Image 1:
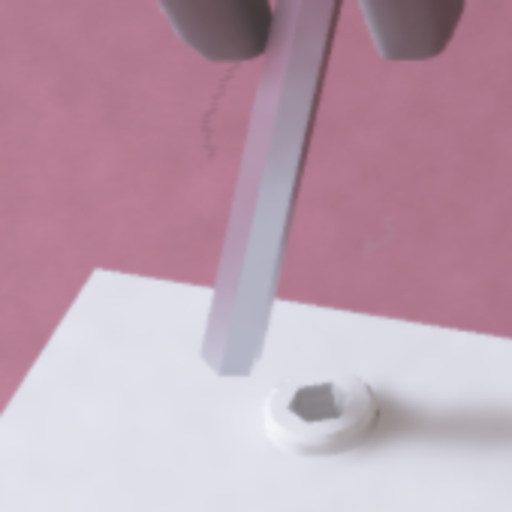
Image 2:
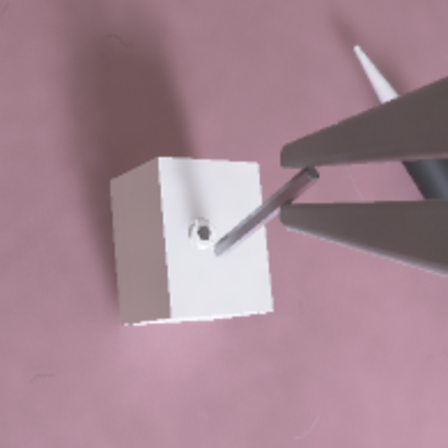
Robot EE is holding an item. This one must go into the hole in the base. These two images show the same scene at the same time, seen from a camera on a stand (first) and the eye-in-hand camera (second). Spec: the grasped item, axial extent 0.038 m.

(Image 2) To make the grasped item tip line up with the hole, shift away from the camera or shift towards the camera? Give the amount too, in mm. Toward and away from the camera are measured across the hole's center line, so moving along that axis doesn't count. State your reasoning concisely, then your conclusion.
Image 2: tip at (218, 251), hole at (204, 232)
Image 1: tip at (230, 358), hole at (319, 402)
Let g be the gap along the axis, d the offset away from image 2's camera, and s the offset downward in image 2
s ≈ 5.5 mm
In image 2 it looks 2.1 mm out along the axis: 0.57 g + 0.82 d - 0.02 s = 2.1
In image 1 it looks 3.6 mm out along the axis: 0.77 g - 0.61 d + 0.16 s = 3.6
Solving: g = 3.7 mm, d = 0.2 mm
Answer: 0.2 mm towards
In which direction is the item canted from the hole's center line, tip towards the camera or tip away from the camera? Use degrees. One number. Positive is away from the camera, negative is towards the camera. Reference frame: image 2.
-5
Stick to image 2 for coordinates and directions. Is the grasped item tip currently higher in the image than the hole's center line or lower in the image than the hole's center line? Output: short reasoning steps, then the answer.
Tip at (218, 251), hole at (204, 232)
Gap along the axis ≈ 3.6 mm
Pushed straight in, it lands at (210, 253)
Its miss has a component of 21.9 px down in the image
Scale that way ≈ 3.97 px/mm
Offset = 21.9 / 3.97 = 5.5 mm
Answer: Lower
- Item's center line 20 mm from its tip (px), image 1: (278, 142)
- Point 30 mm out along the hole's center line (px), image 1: (265, 29)
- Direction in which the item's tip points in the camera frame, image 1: [-0.21, 0.60, 0.77]
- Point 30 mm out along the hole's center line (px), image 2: (278, 210)
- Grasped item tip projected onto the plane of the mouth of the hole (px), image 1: (236, 401)
